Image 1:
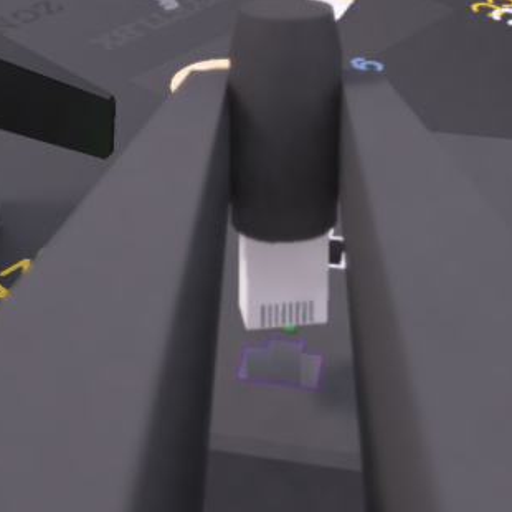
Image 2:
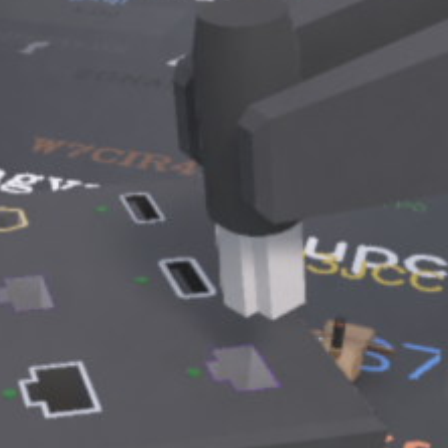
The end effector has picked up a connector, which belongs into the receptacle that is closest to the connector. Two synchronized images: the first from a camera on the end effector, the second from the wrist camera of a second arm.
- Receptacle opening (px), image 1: [280, 366]
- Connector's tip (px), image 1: [282, 314]
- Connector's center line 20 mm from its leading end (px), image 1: [284, 189]
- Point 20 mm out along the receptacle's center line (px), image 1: [280, 264]
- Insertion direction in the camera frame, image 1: [0.00, 0.86, 0.52]
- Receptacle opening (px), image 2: [244, 367]
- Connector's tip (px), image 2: [262, 297]
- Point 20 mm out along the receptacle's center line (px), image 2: [256, 256]
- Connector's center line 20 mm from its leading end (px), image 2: [254, 183]
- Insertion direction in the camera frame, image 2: [-0.01, 0.87, 0.48]
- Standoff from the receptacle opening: 0.0124 m
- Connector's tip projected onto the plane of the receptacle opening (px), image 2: [255, 364]
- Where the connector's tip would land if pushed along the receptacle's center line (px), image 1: [282, 376]
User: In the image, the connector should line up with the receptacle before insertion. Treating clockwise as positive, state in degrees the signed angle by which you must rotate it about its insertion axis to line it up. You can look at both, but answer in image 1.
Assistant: +21°
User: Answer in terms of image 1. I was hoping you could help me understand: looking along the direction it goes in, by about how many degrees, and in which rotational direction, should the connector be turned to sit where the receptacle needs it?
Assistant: 21° clockwise
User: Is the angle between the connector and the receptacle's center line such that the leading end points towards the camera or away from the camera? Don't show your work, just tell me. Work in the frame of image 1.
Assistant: Towards
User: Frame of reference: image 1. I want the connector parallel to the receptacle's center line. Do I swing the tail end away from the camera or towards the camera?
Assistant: Towards
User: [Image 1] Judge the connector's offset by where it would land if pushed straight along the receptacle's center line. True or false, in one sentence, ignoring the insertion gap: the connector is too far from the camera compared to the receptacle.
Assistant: False, it is not too far from the camera.
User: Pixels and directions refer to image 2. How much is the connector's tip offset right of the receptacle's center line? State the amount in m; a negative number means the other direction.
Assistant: 0.0016
